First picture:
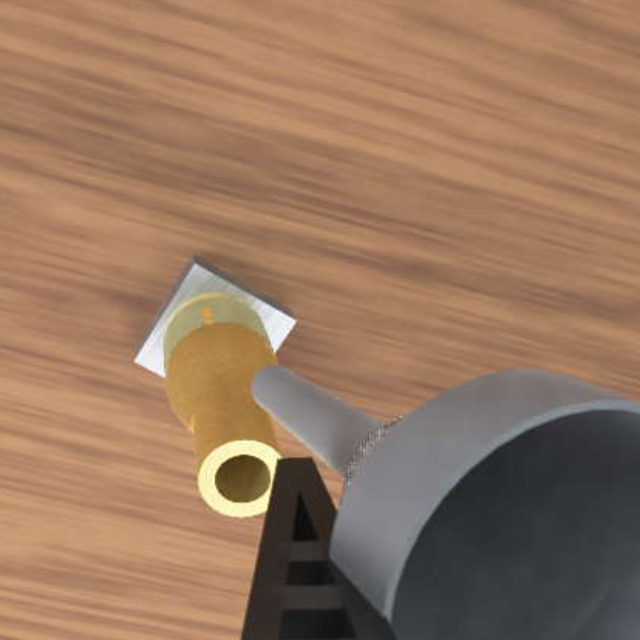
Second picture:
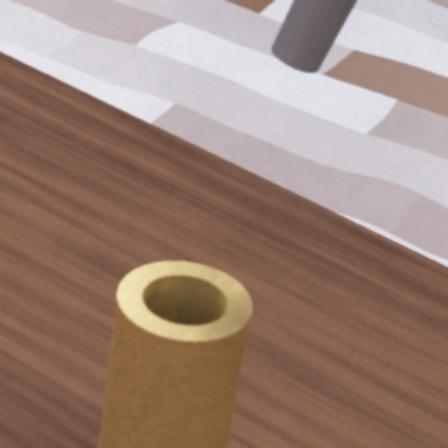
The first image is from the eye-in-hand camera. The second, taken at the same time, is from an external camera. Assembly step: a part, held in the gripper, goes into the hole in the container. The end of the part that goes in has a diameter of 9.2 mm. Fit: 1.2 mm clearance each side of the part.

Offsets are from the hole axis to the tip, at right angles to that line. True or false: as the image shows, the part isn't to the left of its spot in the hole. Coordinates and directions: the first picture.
True

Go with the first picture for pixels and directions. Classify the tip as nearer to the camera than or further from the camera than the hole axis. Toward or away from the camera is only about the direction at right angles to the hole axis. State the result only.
nearer

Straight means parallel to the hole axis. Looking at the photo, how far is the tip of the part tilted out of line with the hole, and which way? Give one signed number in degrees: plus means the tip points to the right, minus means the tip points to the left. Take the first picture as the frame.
-16°

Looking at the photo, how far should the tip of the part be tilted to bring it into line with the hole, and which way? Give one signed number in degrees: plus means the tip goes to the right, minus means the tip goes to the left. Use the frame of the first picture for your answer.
16°

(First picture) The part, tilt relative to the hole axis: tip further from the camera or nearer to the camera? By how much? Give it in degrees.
further, 4°

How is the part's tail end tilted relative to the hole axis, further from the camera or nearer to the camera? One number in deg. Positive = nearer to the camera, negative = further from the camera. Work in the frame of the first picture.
4
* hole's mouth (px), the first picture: [242, 479]
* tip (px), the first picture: [271, 386]
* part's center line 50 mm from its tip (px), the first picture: [452, 514]
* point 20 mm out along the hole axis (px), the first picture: [254, 536]
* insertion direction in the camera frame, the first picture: [0.00, -0.41, 0.91]
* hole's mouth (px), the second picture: [185, 299]
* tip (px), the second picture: [295, 58]
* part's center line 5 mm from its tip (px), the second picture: [311, 27]
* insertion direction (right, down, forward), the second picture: [-0.07, 0.77, 0.63]
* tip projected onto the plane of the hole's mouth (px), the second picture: [269, 195]
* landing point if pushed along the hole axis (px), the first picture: [255, 336]
